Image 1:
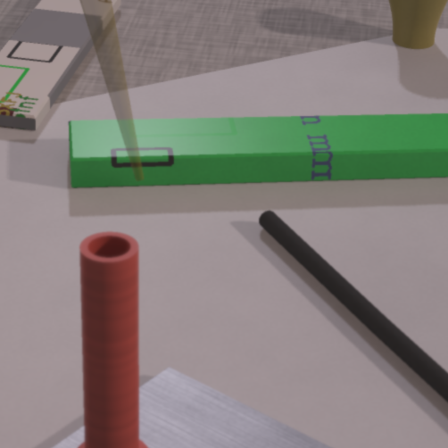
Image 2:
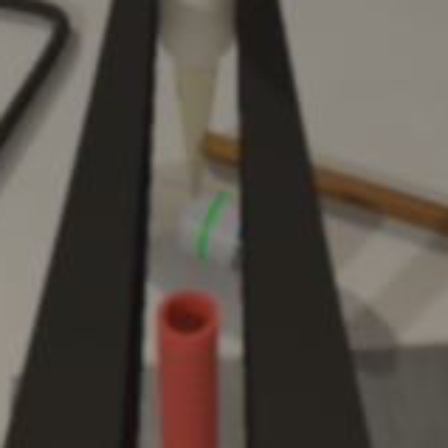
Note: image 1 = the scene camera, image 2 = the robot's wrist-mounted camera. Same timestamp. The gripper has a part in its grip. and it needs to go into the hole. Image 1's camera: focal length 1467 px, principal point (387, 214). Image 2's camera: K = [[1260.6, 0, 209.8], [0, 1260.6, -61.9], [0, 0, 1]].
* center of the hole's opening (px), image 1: (109, 246)
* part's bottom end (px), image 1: (140, 179)
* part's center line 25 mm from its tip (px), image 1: (100, 18)
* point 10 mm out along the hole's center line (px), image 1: (108, 192)
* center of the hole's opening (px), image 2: (187, 315)
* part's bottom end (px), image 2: (195, 195)
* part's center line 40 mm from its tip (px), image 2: (196, 46)
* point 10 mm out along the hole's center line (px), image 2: (186, 268)
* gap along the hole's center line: 16.0 mm
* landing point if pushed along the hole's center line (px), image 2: (195, 270)
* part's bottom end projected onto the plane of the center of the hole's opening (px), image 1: (140, 269)
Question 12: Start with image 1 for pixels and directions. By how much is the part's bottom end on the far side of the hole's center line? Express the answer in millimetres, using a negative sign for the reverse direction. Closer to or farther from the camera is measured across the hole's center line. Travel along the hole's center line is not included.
-6.9
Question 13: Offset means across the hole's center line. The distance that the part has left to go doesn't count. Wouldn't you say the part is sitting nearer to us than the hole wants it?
Yes
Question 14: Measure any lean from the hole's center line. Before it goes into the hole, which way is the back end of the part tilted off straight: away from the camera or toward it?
The back end is tilted 13.2° away from the camera.
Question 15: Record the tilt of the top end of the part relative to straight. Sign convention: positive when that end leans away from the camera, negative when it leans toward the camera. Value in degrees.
13.2°
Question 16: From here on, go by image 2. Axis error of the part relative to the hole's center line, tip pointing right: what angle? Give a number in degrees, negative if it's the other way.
-0.4
